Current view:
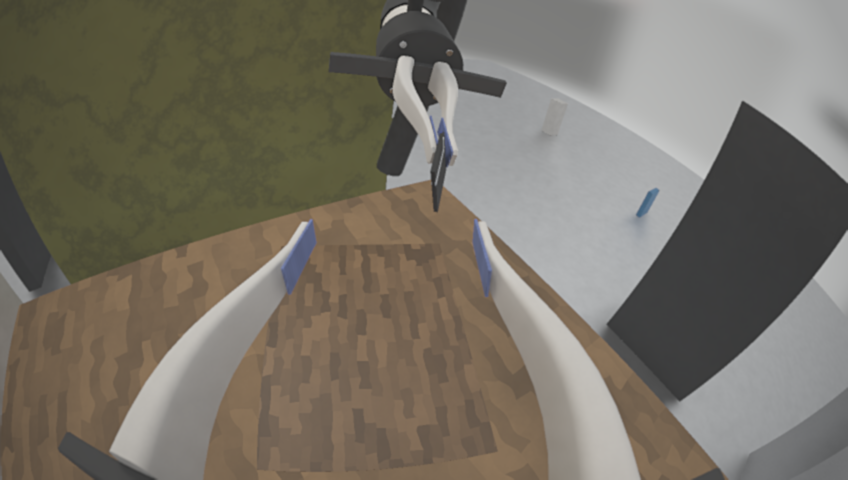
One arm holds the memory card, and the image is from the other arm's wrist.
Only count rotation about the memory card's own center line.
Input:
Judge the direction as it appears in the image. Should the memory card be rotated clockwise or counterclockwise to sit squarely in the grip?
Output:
Clockwise
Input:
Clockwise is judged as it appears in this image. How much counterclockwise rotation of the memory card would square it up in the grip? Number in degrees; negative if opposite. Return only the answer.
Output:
-18
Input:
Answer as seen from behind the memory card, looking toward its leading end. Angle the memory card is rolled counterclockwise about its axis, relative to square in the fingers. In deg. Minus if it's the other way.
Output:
-18
